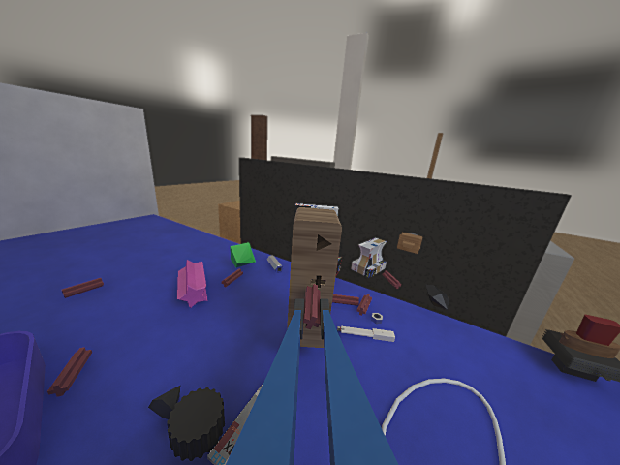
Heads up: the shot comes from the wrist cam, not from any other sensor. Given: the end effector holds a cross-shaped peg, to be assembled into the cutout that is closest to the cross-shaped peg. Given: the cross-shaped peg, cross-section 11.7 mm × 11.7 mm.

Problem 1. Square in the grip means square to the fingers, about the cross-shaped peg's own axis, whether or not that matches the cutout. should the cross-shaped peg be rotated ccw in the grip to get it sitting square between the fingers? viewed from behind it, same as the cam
yes
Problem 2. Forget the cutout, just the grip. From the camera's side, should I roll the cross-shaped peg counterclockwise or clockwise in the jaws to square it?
counterclockwise
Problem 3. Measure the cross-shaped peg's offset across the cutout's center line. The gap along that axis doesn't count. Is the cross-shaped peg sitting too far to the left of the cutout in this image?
Yes
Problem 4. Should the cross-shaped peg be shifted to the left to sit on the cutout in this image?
No
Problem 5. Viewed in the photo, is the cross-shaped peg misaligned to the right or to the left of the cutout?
Left
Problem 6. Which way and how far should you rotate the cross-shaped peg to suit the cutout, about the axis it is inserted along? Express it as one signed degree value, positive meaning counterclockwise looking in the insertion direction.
+18°
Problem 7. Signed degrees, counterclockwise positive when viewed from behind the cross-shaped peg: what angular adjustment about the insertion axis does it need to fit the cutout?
+18
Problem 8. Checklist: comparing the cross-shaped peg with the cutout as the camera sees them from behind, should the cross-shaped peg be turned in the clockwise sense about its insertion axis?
No
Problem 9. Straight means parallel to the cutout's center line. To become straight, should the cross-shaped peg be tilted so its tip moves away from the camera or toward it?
It should be tilted so its tip moves away from the camera.
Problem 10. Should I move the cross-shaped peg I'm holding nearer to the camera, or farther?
I should move it nearer.
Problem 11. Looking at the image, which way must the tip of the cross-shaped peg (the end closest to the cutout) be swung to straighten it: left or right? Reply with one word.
left
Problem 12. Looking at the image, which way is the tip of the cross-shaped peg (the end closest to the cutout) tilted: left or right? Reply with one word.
right
